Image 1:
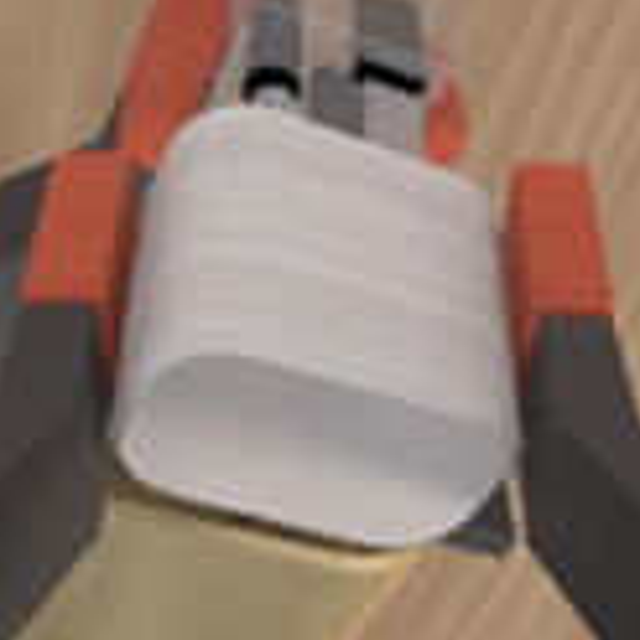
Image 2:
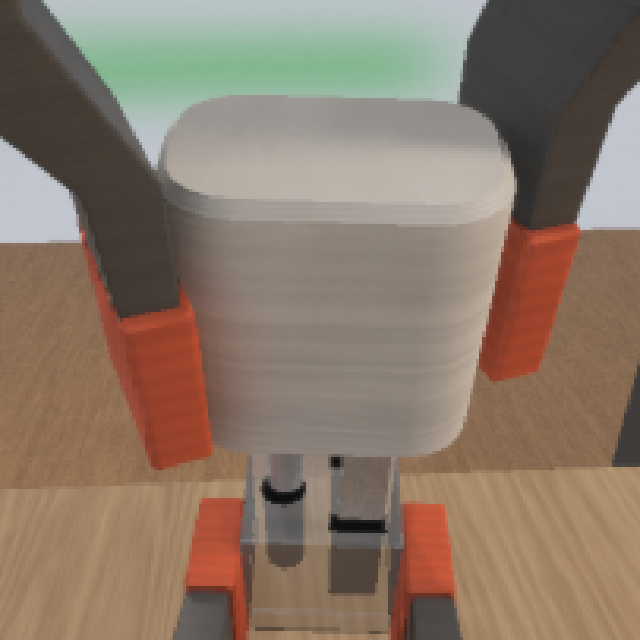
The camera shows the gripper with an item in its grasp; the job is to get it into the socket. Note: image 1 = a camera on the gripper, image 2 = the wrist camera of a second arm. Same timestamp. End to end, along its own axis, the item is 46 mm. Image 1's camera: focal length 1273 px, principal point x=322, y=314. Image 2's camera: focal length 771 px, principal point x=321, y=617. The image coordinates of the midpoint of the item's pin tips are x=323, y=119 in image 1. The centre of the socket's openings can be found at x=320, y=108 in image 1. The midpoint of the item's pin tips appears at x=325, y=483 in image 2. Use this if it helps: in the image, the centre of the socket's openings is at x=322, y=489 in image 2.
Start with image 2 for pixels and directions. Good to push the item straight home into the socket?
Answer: Yes. It's lined up and straight, so guide it straight in.

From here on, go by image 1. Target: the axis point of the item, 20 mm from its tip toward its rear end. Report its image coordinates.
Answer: x=320, y=244

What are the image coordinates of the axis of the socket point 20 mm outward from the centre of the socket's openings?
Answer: x=317, y=231

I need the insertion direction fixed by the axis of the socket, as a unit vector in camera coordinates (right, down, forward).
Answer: [0.01, -0.73, 0.68]

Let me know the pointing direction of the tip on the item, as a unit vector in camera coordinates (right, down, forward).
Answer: [0.02, -0.73, 0.68]

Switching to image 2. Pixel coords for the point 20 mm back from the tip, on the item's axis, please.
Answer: x=329, y=370

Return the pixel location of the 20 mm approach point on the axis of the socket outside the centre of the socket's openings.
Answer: x=326, y=379

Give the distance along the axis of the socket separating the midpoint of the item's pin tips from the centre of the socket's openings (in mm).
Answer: 2

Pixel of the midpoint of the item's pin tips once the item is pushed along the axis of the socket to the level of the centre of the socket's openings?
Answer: x=325, y=490

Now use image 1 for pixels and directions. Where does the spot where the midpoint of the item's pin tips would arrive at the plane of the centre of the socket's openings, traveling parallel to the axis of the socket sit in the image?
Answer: x=323, y=110
